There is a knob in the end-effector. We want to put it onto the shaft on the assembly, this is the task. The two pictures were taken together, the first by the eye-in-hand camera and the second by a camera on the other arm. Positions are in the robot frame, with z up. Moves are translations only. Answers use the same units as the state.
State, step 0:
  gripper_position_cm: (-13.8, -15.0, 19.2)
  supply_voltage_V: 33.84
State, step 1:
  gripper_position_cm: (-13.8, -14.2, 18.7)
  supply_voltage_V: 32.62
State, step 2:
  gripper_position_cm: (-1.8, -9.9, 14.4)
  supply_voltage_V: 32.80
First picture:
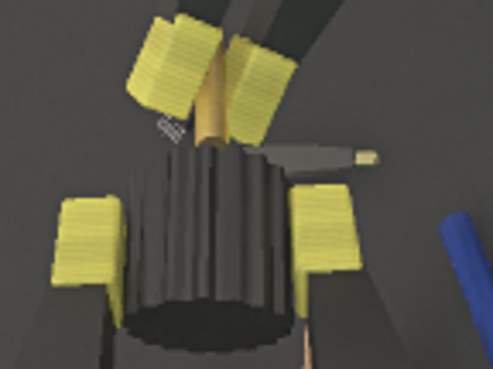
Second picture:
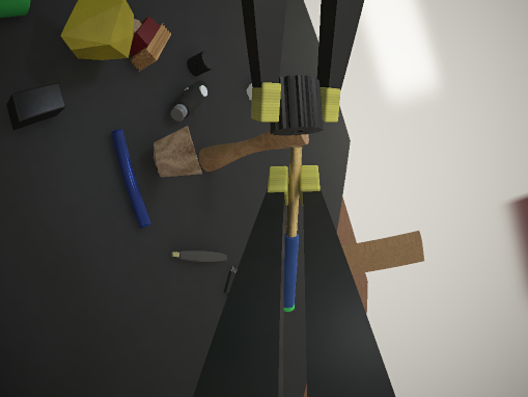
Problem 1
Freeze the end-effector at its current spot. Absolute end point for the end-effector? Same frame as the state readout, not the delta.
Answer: (-1.8, -9.9, 14.4)
